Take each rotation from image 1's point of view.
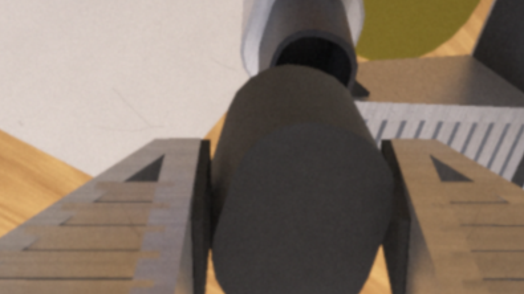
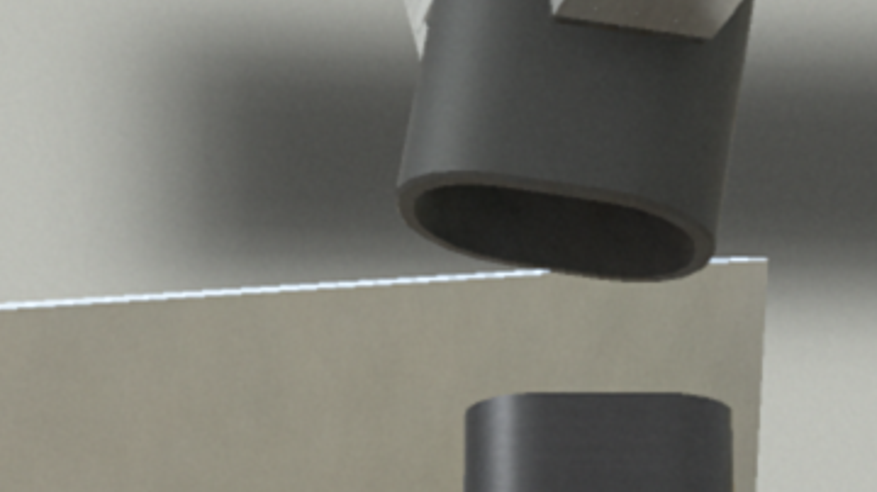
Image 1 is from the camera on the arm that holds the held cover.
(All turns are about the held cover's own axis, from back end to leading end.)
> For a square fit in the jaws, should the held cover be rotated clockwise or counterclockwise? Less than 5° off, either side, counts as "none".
counterclockwise
